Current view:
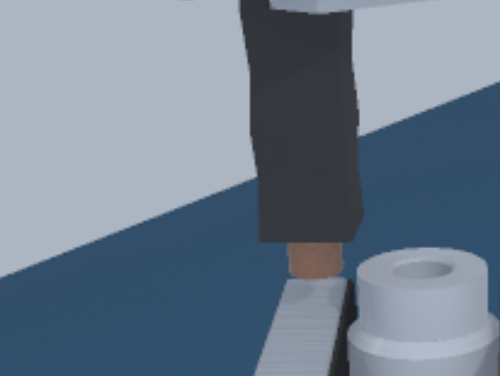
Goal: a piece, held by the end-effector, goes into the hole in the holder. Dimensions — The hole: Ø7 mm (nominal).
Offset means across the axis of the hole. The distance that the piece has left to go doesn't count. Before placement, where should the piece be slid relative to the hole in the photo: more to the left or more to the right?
It should be slid more to the right.

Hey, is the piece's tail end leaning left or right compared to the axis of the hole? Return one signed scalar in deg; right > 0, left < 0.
0.2
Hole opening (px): (422, 267)
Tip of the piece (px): (316, 271)
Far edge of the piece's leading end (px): (317, 263)
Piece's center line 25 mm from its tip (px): (301, 53)
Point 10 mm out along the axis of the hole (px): (419, 184)

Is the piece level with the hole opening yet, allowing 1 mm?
Yes
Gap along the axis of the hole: 0.2 mm
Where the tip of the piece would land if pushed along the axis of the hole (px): (316, 272)
